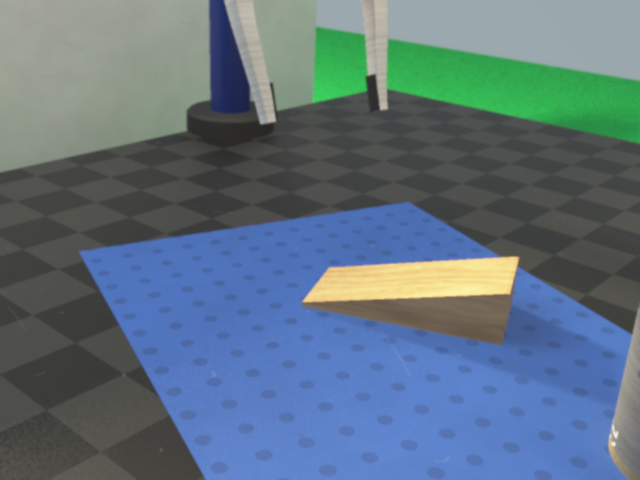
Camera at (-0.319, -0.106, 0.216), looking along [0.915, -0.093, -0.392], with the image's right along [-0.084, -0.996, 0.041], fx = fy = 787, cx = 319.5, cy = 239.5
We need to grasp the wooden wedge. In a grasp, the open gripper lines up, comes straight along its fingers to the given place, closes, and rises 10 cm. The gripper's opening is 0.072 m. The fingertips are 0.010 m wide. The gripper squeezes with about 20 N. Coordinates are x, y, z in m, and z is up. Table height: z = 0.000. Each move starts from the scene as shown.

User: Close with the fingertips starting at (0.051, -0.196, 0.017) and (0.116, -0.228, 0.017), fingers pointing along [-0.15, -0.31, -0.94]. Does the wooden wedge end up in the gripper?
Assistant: Yes.

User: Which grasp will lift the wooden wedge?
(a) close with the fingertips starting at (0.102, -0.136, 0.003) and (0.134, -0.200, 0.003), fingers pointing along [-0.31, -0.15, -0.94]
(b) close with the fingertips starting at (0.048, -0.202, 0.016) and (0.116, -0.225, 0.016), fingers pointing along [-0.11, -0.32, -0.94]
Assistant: (b)

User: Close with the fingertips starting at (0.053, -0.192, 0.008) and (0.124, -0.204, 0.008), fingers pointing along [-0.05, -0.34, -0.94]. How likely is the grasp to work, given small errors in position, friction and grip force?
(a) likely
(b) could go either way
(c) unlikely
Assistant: a
